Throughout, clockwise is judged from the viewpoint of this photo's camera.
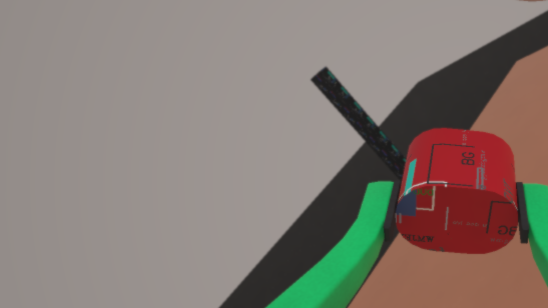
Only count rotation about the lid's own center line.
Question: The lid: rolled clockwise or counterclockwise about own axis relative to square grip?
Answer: Clockwise
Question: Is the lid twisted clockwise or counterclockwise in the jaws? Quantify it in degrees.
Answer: Clockwise, 4.6°
